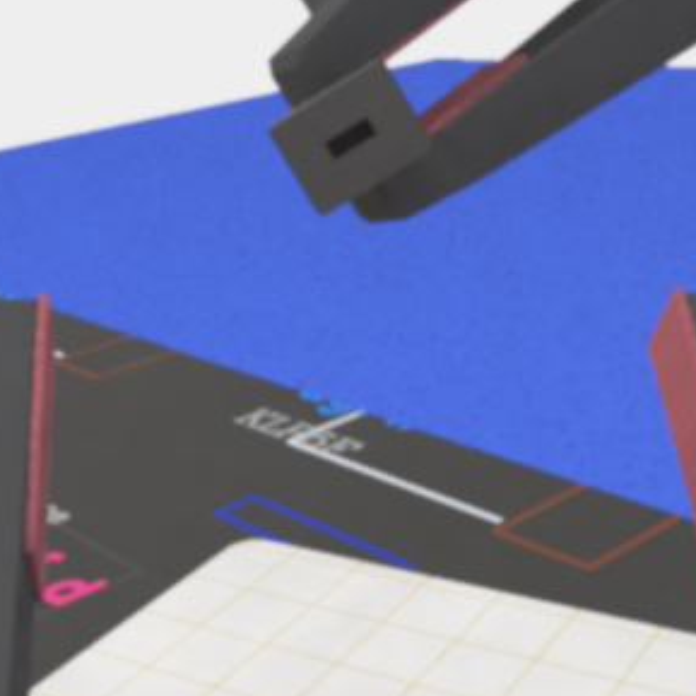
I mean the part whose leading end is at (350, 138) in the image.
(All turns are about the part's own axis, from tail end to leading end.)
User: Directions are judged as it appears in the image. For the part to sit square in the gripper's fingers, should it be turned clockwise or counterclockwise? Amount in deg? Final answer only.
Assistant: 0°
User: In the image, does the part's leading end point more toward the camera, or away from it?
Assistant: toward
